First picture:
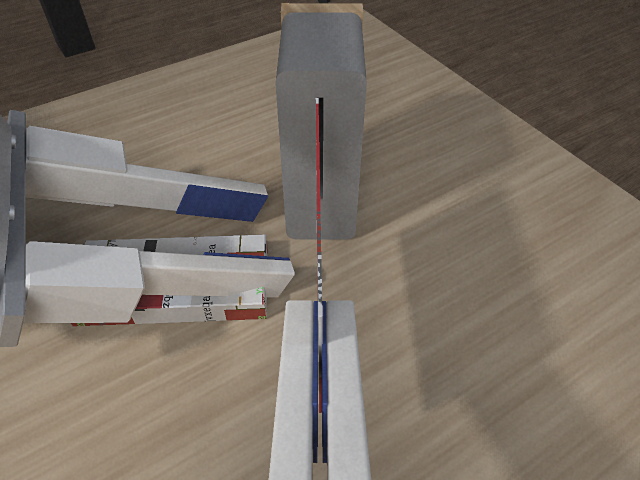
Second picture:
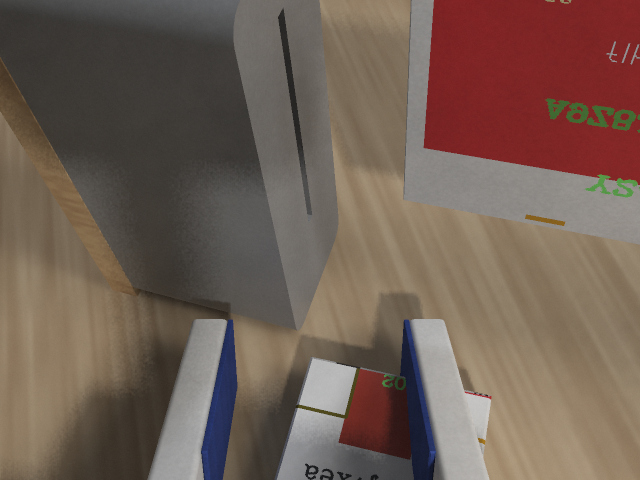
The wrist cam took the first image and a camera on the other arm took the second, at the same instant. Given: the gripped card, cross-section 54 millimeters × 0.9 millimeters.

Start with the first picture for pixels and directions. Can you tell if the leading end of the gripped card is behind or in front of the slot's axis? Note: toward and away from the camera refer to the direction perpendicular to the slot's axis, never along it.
In front

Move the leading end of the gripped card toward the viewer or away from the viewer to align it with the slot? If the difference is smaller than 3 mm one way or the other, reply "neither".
Away

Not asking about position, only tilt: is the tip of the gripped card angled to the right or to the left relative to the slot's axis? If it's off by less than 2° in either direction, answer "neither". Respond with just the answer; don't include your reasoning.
neither
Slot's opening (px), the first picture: (320, 154)
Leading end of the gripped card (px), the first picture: (317, 159)
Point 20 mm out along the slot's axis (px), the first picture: (319, 187)
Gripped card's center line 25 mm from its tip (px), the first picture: (318, 208)
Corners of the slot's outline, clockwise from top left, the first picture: (316, 97), (323, 97), (322, 201), (317, 201)
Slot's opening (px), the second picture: (298, 133)
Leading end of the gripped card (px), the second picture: (407, 97)
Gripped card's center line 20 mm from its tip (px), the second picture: (531, 116)
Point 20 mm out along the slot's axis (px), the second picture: (400, 153)
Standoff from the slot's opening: 21.1 mm
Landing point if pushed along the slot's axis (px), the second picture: (287, 76)
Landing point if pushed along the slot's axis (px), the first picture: (318, 124)
